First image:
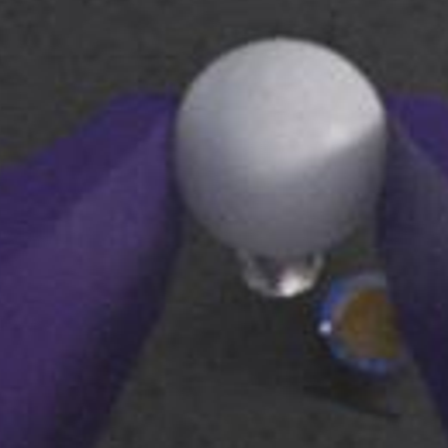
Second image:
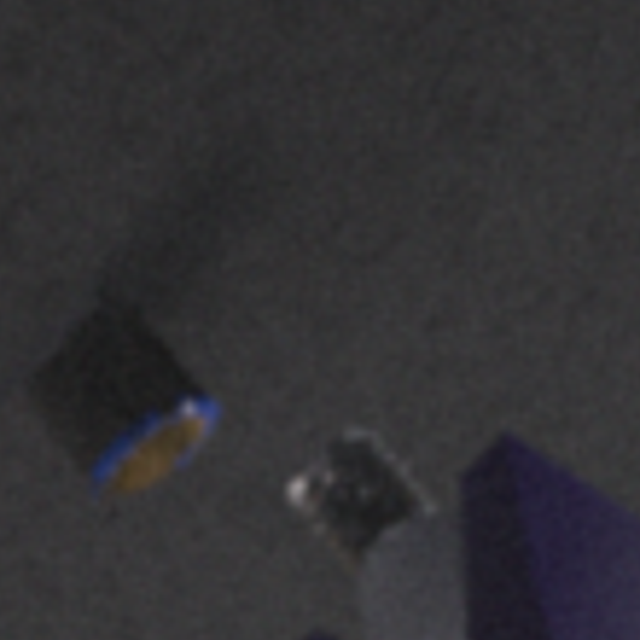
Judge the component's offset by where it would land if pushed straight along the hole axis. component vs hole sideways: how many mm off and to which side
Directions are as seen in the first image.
18 mm, left
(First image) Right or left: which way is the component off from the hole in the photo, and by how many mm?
Left, 18 mm
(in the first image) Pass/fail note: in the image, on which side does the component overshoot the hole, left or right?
Left
